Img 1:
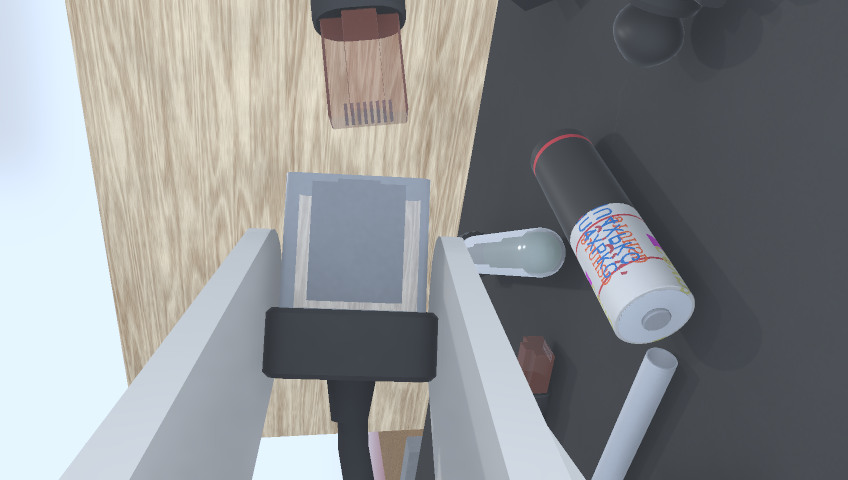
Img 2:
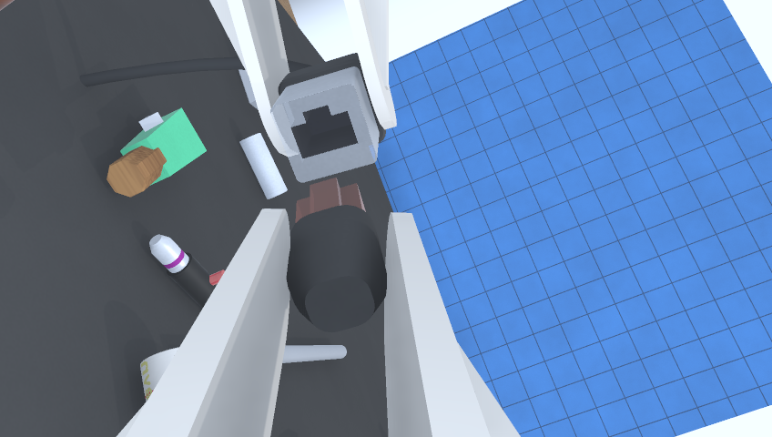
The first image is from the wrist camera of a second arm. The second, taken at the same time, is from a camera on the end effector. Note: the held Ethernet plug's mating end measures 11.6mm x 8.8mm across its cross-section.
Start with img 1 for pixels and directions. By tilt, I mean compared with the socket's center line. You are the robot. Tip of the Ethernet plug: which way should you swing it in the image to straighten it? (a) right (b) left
b
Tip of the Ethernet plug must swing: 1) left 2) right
1
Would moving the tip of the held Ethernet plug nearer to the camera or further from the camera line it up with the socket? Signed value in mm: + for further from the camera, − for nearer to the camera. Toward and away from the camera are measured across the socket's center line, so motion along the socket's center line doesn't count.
-10.2
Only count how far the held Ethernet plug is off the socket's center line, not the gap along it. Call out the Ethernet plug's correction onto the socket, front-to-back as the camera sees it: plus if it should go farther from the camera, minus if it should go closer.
-10.2 mm
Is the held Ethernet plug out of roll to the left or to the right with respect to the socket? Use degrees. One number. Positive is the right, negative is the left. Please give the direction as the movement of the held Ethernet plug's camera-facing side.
-2
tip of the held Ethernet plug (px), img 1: x=369, y=120
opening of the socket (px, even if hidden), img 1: x=360, y=187
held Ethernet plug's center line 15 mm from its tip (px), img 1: x=360, y=24
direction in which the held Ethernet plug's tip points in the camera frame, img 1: [0.10, 0.99, -0.10]
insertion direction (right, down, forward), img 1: [-0.04, 0.99, -0.10]
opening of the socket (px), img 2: x=324, y=135
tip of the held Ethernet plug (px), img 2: x=332, y=206
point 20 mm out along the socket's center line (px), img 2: x=311, y=172
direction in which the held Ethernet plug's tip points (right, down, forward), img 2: [-0.11, -0.41, 0.91]
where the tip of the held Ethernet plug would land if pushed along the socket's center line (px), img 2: x=337, y=181
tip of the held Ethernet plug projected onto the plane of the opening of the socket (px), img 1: x=365, y=200
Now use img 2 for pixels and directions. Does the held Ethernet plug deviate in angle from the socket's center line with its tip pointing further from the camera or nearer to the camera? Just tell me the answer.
further
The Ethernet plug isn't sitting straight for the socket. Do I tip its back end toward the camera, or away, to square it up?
Away
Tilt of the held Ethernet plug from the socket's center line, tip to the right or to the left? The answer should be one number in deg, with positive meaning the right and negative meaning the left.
-7
